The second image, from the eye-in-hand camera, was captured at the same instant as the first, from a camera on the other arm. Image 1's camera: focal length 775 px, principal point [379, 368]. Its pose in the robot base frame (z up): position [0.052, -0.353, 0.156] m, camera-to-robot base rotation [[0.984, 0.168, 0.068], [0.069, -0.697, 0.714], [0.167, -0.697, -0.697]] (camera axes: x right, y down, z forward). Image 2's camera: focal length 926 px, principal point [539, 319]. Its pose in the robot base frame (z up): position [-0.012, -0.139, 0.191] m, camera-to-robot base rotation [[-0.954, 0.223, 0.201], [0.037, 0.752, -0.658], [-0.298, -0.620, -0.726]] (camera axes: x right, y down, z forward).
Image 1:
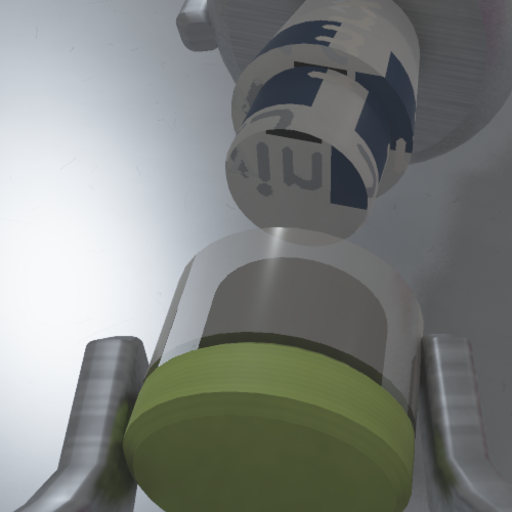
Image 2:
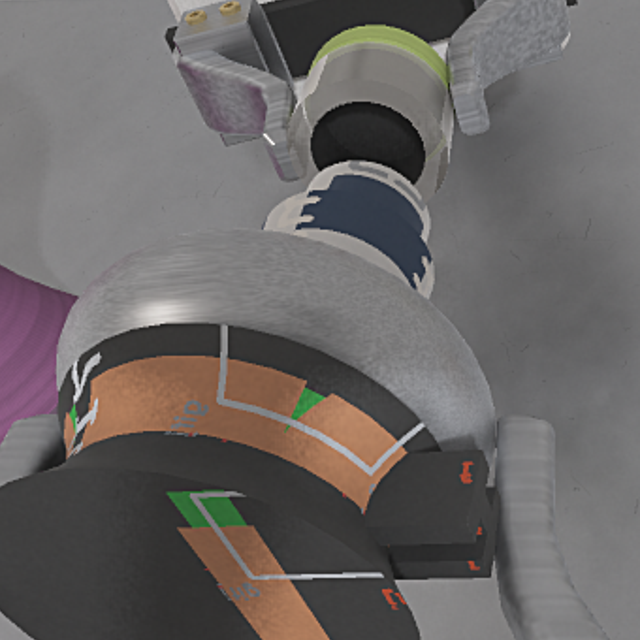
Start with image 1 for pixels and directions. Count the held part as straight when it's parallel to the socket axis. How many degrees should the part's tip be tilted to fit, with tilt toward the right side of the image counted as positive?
6.0°
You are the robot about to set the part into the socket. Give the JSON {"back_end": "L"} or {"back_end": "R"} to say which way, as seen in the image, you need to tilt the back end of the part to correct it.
{"back_end": "L"}
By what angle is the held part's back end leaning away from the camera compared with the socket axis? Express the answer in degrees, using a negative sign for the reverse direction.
-2.5
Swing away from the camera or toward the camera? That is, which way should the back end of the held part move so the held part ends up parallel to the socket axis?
Away
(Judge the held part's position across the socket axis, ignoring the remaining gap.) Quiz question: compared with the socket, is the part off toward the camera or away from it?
Toward it
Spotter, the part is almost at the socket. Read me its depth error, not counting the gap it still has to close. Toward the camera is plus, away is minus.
+0.8 mm
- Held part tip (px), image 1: [296, 191]
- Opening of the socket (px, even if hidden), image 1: [300, 322]
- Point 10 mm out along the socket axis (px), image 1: [311, 266]
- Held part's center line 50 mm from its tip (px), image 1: [370, 13]
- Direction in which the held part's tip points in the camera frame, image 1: [-0.20, 0.78, -0.60]
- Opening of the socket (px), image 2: [368, 152]
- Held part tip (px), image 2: [369, 212]
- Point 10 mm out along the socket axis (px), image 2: [360, 181]
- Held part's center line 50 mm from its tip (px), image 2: [274, 432]
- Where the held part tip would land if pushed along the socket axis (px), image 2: [385, 142]
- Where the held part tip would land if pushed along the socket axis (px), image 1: [267, 310]
